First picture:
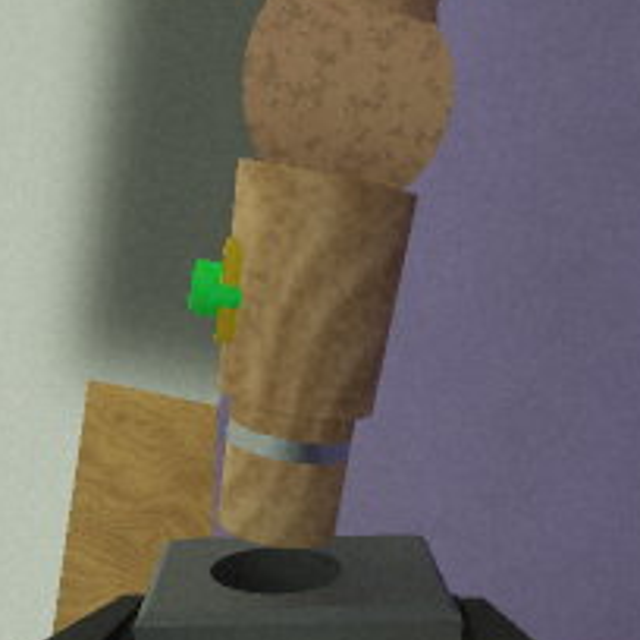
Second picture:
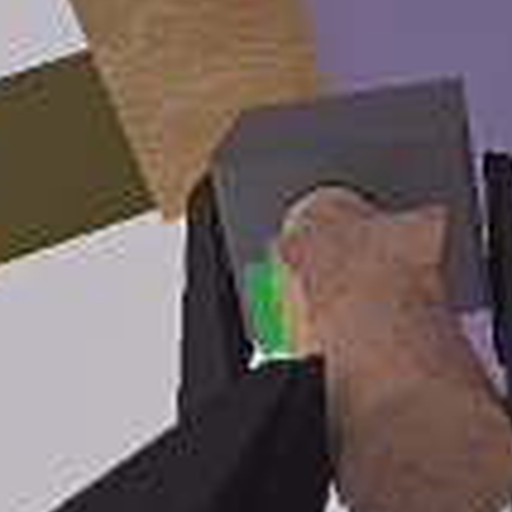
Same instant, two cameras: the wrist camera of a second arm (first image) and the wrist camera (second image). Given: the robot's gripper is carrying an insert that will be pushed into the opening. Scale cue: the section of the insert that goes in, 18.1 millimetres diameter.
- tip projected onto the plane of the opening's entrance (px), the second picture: (334, 229)
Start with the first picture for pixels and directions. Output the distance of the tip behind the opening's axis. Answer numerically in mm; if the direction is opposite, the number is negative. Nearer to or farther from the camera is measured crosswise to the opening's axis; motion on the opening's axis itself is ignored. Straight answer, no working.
2.0
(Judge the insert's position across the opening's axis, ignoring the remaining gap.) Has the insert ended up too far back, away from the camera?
Yes
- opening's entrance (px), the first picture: (277, 568)
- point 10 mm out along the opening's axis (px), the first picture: (275, 505)
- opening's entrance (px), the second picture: (336, 240)
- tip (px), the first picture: (276, 528)
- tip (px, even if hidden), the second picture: (332, 238)
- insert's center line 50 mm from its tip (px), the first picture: (332, 158)
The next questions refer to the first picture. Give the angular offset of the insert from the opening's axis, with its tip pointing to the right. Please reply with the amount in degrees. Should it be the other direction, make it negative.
-10
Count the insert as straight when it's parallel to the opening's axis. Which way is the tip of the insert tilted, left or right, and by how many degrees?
Left, 10 degrees
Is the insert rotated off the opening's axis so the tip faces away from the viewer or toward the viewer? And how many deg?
away, 1 deg
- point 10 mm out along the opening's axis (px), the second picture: (332, 256)
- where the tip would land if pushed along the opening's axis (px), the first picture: (277, 564)
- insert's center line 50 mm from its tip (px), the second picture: (371, 328)
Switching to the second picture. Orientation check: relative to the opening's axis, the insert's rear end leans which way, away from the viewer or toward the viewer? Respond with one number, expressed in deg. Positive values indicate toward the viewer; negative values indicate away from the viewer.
3
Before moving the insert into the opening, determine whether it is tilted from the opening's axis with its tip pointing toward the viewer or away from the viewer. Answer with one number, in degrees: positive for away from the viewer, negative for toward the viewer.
3
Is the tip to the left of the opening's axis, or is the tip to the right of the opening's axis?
left
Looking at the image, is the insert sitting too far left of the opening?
Yes
